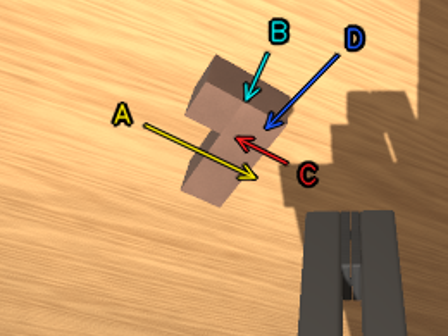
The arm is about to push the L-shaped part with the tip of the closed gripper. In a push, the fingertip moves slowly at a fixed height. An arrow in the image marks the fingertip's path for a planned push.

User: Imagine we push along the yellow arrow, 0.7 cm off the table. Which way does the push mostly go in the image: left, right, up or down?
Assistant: right

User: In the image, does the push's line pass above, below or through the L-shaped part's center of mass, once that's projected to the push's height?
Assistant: Below it

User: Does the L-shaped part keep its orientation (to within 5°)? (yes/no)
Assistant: no
